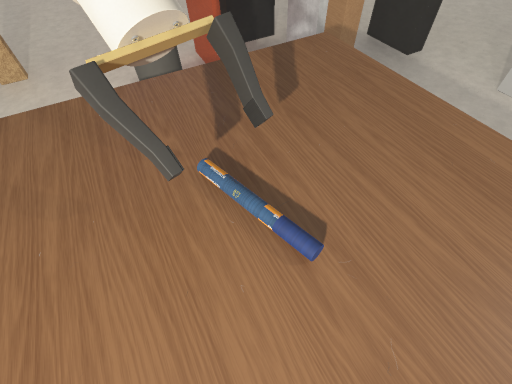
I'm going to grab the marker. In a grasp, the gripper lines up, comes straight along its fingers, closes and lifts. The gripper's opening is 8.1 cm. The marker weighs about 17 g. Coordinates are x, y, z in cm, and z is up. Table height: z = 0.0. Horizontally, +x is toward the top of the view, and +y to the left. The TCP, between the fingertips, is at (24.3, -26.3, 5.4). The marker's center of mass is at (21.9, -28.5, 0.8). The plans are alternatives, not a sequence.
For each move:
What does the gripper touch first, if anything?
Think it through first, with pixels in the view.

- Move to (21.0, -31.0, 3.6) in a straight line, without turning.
Path of the gripper's tip: (223, 146) to (283, 191)
Height above the table: 5.4 cm to 3.6 cm
Nothing is in the way.
Answer: Nothing

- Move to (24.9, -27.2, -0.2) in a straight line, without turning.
Path of the gripper's tip: (223, 146) to (240, 184)
Height above the table: 5.4 cm to -0.2 cm
After 4.9 cm, a finger hits the table at (192, 210).
Answer: The table
